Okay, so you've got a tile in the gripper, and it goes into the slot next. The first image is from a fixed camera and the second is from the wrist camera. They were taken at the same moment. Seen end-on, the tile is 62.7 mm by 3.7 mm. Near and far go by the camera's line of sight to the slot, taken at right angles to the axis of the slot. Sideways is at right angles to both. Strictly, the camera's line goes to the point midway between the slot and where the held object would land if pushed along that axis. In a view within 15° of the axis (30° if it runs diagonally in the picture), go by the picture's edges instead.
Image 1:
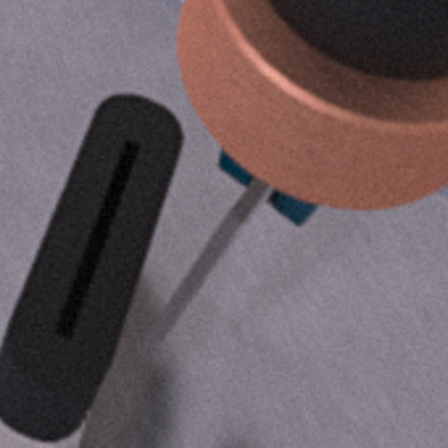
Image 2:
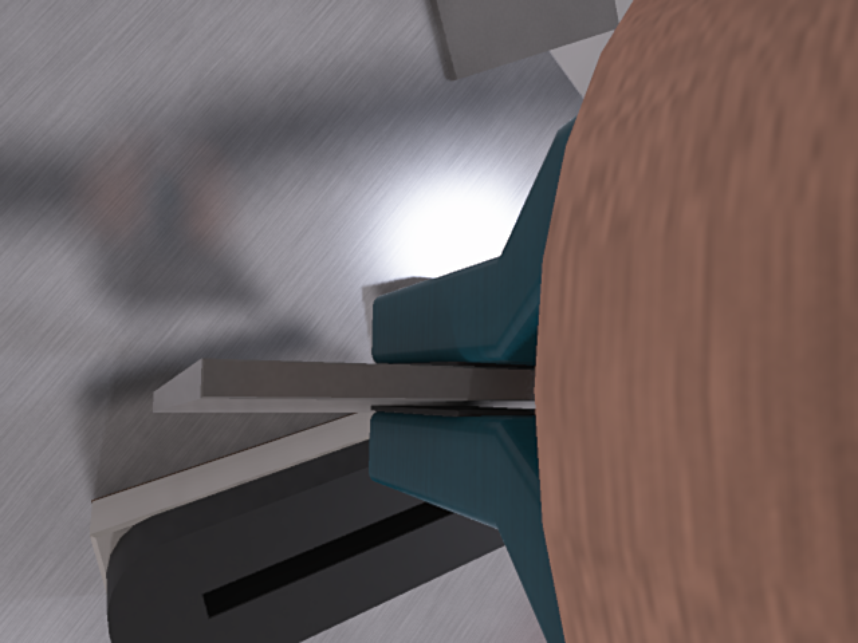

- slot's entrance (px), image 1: (101, 231)
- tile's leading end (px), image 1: (204, 271)
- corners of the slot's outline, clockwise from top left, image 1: (127, 137), (141, 143), (70, 340), (54, 332)
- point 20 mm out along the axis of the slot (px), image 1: (117, 192)
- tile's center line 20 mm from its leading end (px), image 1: (229, 235)
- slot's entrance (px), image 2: (362, 540)
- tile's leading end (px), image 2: (320, 403)
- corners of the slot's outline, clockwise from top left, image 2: (202, 594), (488, 475), (494, 495), (209, 618)
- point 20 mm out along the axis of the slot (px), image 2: (400, 563)
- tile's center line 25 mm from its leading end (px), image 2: (361, 398)
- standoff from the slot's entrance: 0.4 mm
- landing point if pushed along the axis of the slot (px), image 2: (319, 403)
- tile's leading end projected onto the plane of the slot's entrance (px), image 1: (204, 271)
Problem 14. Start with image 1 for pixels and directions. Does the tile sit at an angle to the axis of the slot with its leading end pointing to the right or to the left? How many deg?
left, 3 degrees
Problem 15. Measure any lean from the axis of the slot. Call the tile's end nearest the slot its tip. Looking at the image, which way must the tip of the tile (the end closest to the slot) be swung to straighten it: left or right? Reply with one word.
right
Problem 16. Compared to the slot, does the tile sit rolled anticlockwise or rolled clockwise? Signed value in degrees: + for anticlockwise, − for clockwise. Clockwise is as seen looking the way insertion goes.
-18
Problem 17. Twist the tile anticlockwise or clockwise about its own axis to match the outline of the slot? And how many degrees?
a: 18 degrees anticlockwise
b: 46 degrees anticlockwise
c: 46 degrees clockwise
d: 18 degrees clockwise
a
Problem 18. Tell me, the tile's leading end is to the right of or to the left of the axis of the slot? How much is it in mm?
right, 29.2 mm
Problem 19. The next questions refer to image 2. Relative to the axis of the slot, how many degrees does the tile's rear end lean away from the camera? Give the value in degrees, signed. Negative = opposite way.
-1
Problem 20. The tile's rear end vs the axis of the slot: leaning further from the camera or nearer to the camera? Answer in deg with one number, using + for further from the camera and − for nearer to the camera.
-1
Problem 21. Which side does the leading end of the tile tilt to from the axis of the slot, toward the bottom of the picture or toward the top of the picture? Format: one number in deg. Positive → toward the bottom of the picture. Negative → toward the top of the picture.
3
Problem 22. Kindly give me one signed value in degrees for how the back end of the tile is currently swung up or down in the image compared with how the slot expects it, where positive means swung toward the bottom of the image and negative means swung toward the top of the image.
-3°
